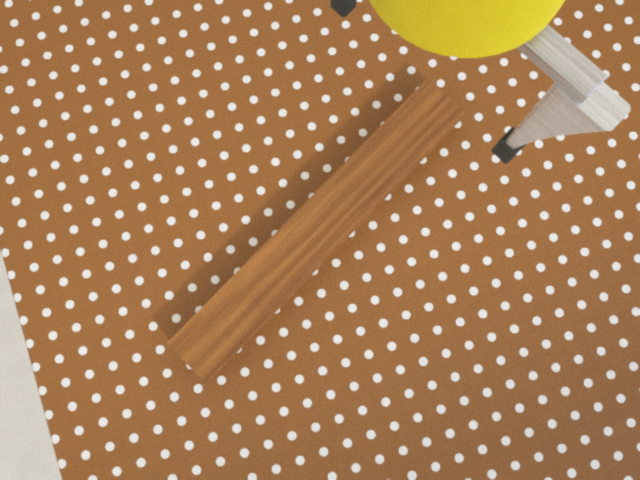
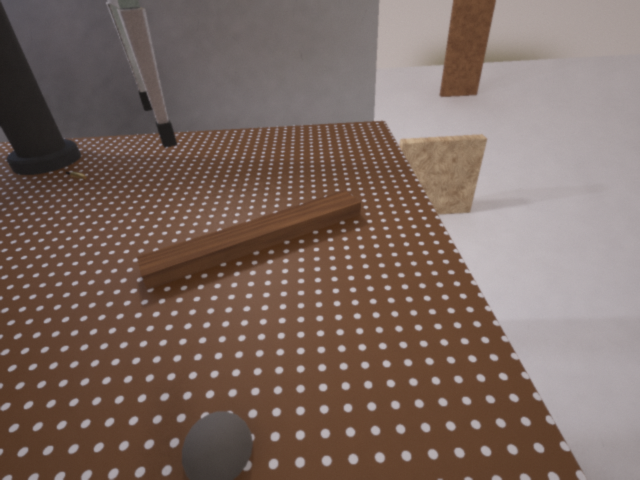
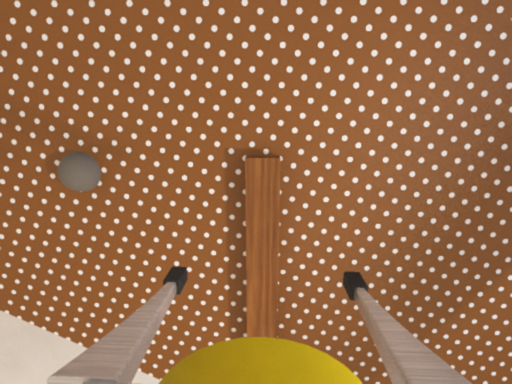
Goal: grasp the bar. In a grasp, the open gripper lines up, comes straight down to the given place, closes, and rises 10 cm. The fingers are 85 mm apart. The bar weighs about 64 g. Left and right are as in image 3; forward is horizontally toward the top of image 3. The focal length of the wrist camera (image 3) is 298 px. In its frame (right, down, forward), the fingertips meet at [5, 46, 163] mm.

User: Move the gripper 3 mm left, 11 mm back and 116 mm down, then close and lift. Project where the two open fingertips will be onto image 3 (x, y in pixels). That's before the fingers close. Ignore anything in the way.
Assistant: [217, 221] and [308, 223]

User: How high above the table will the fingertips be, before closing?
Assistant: 12 mm

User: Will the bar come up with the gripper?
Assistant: Yes

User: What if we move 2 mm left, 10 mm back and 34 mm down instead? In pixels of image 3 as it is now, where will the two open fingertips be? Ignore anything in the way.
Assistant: [198, 260] and [326, 264]

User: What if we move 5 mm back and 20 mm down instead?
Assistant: [196, 264] and [334, 268]

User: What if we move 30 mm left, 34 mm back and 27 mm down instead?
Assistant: [157, 297] and [284, 301]

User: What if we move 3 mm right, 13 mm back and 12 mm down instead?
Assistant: [198, 283] and [341, 287]

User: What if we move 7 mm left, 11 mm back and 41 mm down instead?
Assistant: [194, 257] and [316, 261]

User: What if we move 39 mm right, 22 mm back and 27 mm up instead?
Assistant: [257, 345] and [438, 352]

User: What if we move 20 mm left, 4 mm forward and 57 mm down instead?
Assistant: [180, 228] and [296, 231]

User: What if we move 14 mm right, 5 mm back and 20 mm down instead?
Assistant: [218, 264] and [357, 268]
